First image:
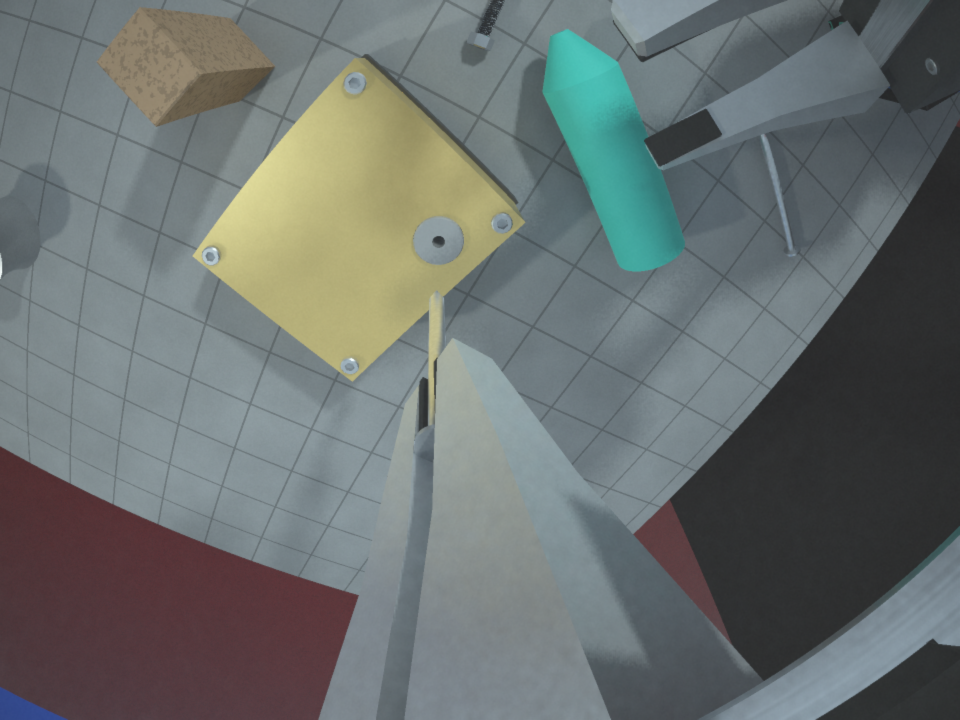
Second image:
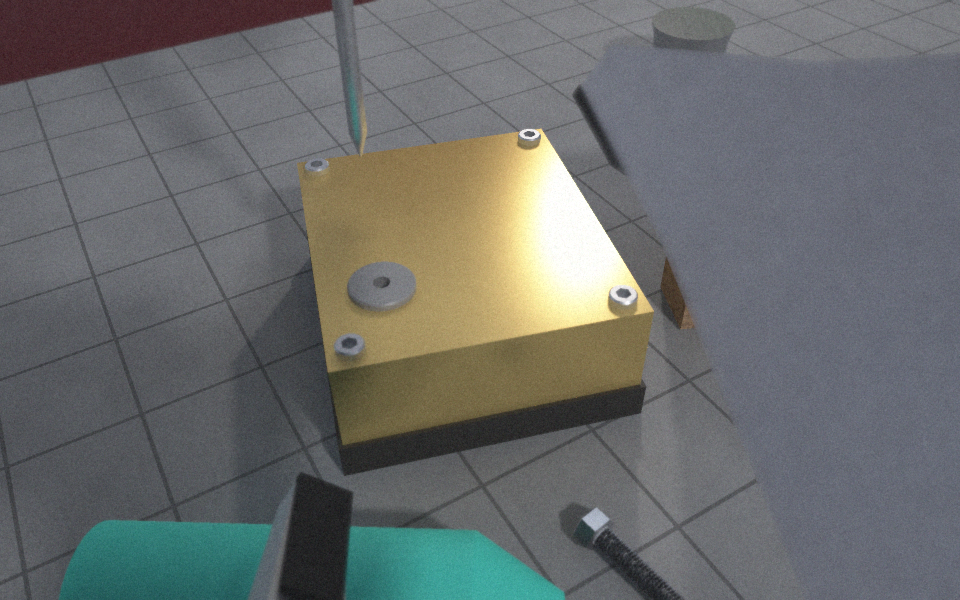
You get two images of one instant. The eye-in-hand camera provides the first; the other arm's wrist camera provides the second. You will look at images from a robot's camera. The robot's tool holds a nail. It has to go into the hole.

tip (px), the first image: (436, 291)
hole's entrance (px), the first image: (438, 241)
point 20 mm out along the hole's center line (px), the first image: (439, 264)
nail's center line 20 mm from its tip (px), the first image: (437, 326)
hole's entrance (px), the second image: (381, 282)
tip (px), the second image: (360, 155)
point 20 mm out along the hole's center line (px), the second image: (372, 213)
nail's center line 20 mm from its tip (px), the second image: (350, 65)
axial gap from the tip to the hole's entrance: 33.2 mm
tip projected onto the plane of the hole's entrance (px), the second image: (376, 276)
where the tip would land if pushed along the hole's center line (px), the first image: (435, 248)
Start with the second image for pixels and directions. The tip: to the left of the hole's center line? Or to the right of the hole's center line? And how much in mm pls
1.0 mm left
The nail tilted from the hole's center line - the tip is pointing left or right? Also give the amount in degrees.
1 deg left
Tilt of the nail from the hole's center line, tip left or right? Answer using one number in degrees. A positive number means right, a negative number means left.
-1
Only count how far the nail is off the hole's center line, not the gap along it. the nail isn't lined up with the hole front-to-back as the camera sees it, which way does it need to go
forward, toward the camera
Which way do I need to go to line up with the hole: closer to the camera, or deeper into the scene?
Closer to the camera.
